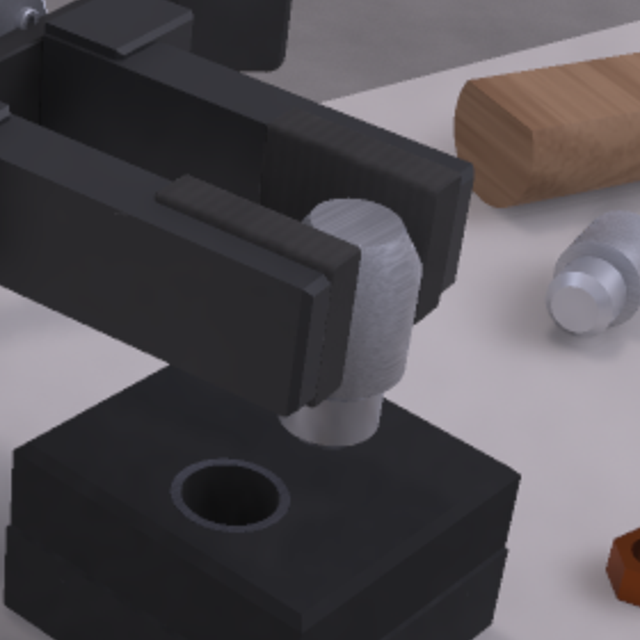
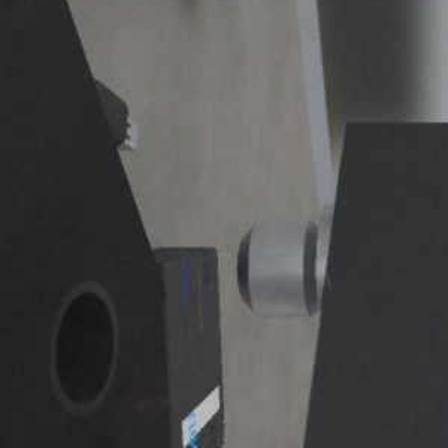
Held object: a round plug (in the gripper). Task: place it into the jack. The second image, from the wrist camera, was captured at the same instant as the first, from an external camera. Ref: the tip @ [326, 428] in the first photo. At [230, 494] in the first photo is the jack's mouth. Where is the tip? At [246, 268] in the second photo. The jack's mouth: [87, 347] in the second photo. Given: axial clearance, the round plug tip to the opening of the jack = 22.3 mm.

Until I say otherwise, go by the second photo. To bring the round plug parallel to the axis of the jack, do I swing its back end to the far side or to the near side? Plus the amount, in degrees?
0°

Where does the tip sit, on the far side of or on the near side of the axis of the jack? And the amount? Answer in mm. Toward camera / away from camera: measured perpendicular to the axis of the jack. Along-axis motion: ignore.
Far side, 10.2 mm

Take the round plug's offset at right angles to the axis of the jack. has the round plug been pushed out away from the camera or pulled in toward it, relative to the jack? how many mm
pushed out away from the camera, 10.2 mm

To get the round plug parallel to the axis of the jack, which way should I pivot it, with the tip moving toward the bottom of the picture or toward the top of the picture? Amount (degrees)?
0°
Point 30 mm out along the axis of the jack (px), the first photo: [246, 353]
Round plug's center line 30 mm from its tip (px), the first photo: [349, 275]
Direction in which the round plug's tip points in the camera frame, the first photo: [-0.11, 0.79, 0.60]
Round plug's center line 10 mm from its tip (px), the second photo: [303, 268]
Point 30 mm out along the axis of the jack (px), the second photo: [276, 347]
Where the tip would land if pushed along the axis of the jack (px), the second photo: [119, 268]
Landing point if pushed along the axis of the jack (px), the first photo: [310, 531]

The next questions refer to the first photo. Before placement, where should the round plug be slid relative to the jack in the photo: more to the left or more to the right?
It should be slid more to the left.

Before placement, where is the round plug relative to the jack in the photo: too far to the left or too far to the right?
It's too far to the right.
